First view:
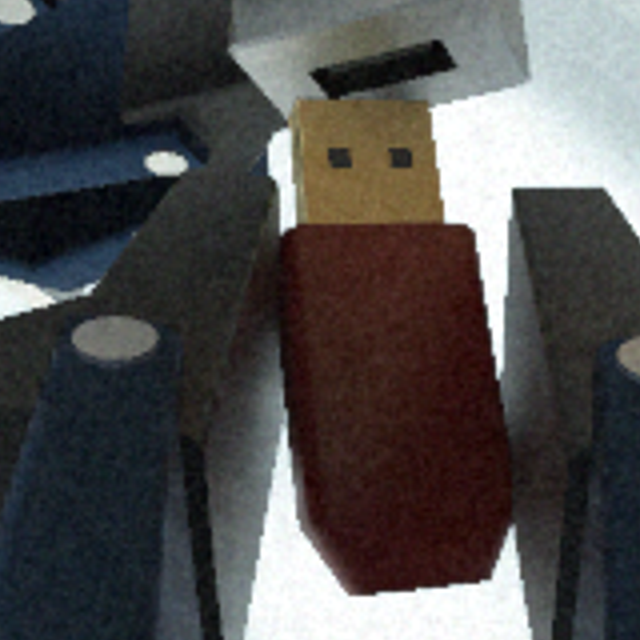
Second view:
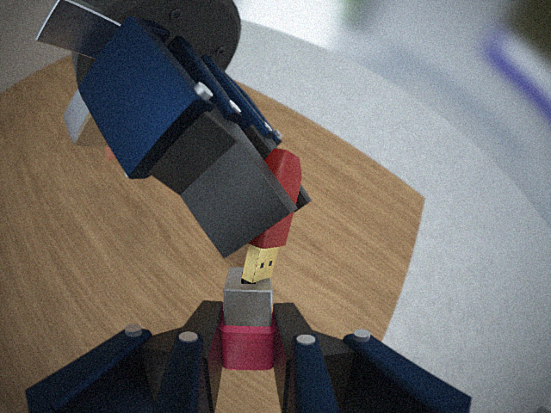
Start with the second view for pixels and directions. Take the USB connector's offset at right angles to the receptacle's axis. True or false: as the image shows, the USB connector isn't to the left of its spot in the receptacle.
True

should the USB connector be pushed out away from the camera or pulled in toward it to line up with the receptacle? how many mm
pushed out away from the camera, 4 mm

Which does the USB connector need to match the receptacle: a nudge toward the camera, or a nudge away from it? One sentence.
It needs a nudge away from the camera.

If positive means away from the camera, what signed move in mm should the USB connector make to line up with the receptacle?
+4 mm

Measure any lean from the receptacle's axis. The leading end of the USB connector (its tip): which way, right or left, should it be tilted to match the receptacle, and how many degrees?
Right, 11°

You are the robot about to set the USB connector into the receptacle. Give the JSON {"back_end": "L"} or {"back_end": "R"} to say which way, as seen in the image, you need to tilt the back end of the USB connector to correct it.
{"back_end": "L"}

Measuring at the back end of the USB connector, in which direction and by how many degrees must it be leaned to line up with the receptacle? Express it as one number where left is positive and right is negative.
+11°

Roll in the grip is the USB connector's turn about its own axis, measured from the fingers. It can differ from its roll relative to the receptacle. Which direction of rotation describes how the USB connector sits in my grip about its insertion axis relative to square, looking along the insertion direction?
Clockwise

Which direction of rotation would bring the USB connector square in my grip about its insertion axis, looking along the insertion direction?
Counterclockwise

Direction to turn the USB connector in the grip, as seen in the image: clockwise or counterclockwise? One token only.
counterclockwise

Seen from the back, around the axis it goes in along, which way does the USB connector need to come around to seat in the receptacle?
Counterclockwise
